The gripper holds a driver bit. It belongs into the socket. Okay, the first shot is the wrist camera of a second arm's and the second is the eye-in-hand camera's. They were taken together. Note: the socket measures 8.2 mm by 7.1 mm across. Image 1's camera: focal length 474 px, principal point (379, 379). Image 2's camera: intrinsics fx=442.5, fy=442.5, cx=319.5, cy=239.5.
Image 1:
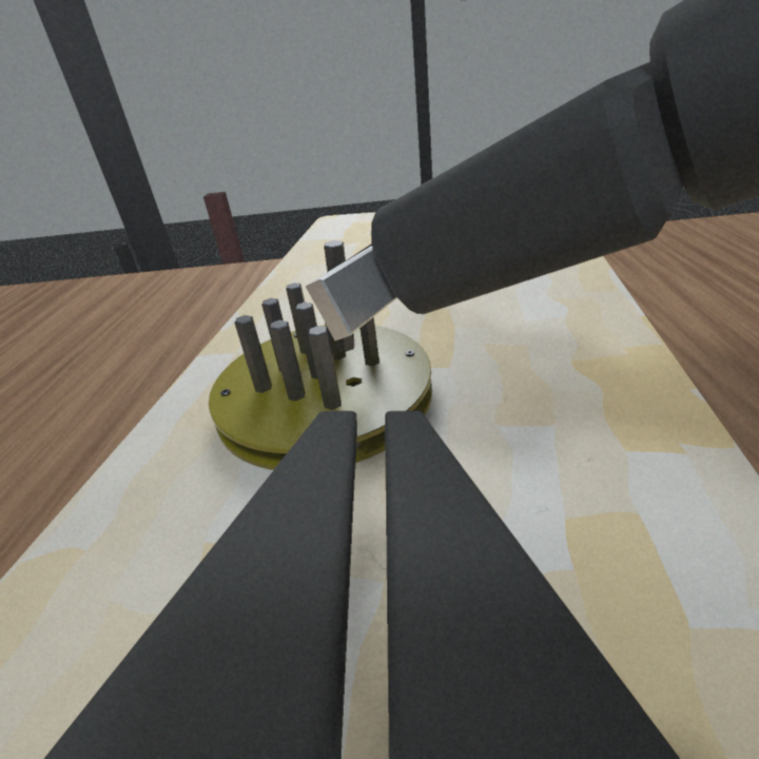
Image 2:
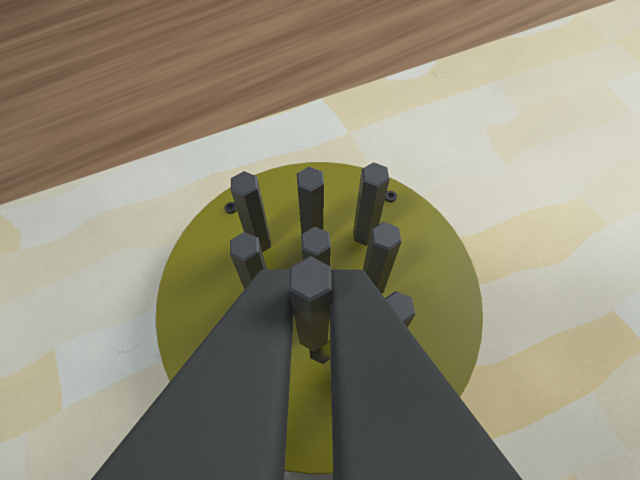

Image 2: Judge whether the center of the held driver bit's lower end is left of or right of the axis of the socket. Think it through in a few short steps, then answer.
Lower end at (313, 336), socket at (321, 350)
Gap along the axis ≈ 18.3 mm
Pushed straight in, it lands at (314, 353)
Its miss has a component of 7.3 px left
Scale that way ≈ 3.46 px/mm
Offset = 7.3 / 3.46 = 2.1 mm
So: Left
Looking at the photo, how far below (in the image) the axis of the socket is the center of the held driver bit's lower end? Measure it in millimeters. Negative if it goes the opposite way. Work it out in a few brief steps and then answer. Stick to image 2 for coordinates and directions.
Lower end at (313, 336), socket at (321, 350)
Gap along the axis ≈ 18.3 mm
Pushed straight in, it lands at (314, 353)
Its miss has a component of 3.1 px down in the image
Scale that way ≈ 3.48 px/mm
Offset = 3.1 / 3.48 = 0.9 mm
So: 0.9
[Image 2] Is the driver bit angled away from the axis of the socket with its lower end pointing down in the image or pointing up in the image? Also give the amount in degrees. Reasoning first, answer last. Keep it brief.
Lower end at (313, 336)
30 mm back along its center line: (311, 301)
If it were straight, that would be at (311, 293)
The difference has a component of 7.7 px down in the image
At about 4.97 px/mm, that's 7.7 / 4.97 = 1.5 mm
Its tail end leans asin(1.5 / 30) = 3° that way, so its lower end points up in the image
So: Up, 3°
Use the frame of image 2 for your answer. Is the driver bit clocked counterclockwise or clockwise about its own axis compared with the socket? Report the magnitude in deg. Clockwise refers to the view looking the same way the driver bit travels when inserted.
Clockwise, 5°
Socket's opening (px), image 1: (353, 381)
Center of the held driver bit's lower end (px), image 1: (346, 347)
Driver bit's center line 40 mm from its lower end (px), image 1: (334, 252)
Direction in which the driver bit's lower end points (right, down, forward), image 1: [0.06, 0.82, 0.57]
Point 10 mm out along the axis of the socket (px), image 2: (321, 341)
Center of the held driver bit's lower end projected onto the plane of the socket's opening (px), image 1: (352, 384)
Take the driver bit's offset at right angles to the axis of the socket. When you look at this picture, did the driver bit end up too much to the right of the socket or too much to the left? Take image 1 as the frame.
left
